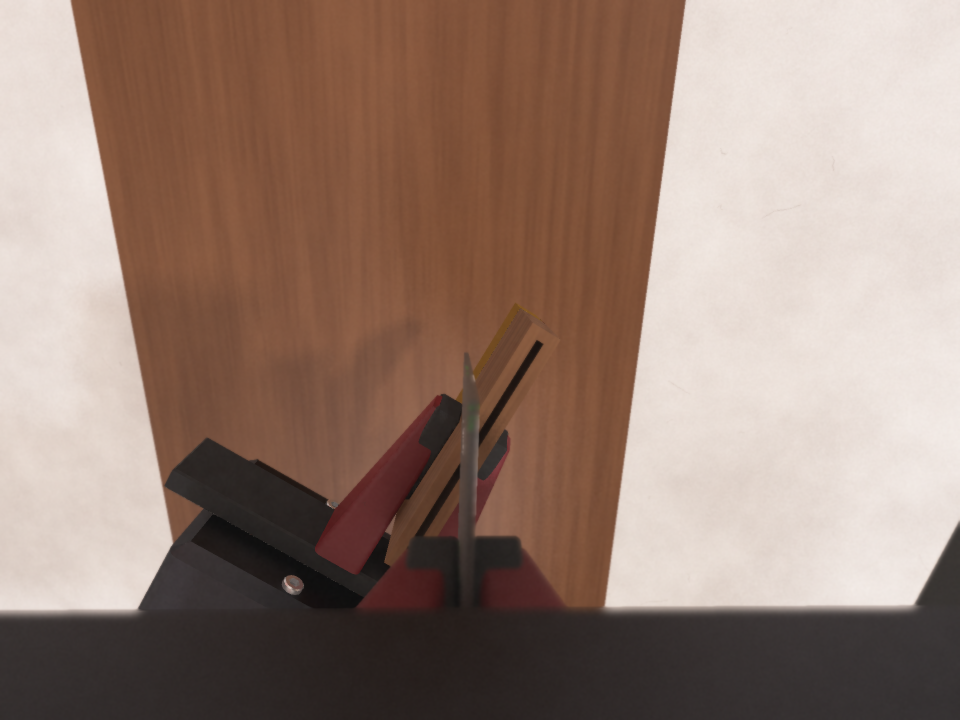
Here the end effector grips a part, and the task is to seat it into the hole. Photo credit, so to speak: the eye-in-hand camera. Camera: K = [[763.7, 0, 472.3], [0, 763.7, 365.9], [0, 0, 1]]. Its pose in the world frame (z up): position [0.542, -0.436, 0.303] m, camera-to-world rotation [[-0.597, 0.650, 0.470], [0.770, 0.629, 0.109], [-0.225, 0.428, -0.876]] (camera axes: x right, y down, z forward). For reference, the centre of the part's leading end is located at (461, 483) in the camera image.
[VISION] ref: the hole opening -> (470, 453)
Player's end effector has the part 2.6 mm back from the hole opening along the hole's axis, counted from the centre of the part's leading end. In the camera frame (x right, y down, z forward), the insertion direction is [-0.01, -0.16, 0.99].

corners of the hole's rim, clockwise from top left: (535, 342), (541, 346), (408, 559), (401, 556)
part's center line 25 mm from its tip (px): (462, 515)
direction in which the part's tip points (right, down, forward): [-0.02, -0.07, 1.00]
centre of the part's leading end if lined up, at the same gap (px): (470, 457)
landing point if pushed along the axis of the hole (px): (461, 479)
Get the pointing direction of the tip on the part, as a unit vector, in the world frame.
[0.43, 0.05, -0.90]
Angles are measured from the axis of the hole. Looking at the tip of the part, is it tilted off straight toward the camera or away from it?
Away
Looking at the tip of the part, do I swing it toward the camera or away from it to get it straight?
Toward
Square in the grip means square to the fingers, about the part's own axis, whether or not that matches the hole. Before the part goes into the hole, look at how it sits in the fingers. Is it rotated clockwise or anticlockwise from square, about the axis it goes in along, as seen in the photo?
It's rotated clockwise from square.
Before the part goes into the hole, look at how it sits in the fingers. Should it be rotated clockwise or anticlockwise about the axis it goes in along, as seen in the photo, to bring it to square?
It should be rotated anticlockwise.
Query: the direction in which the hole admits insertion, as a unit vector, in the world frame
[0.37, 0.00, -0.93]
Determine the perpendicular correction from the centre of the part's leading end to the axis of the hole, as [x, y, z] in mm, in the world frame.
[-5.1, -2.2, -2.0]
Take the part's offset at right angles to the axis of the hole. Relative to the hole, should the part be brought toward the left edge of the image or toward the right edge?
It should be brought toward the right edge.
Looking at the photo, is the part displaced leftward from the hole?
Yes
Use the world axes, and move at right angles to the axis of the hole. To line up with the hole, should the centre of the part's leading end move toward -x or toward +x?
-x
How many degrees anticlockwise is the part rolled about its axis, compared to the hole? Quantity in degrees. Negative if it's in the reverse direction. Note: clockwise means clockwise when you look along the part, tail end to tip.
29
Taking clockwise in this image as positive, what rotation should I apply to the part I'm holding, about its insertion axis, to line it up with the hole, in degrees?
+29°
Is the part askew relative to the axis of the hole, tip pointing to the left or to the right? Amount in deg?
0°
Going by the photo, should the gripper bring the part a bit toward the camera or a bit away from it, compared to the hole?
A bit toward the camera, 6 mm.
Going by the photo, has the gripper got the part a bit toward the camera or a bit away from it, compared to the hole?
A bit away from the camera, 6 mm.
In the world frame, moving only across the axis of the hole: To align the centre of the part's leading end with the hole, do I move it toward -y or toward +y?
-y
